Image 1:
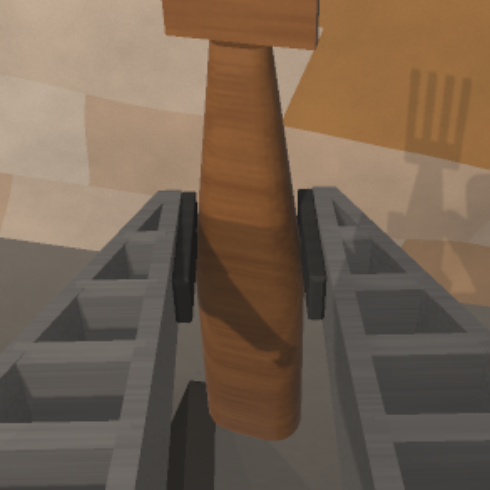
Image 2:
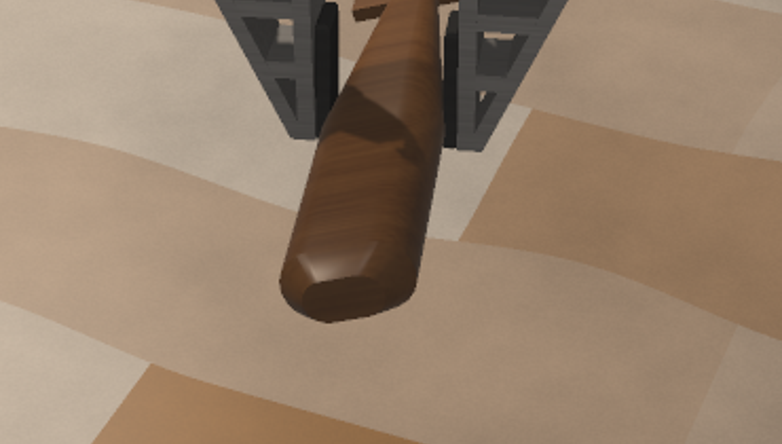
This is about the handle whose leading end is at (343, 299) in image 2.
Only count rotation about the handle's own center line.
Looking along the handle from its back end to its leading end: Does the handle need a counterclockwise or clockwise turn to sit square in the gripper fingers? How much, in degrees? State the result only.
15.8° counterclockwise

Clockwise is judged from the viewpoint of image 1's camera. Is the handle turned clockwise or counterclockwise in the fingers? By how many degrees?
15.8° clockwise

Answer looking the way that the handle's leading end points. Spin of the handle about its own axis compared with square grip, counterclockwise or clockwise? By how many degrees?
15.8° clockwise
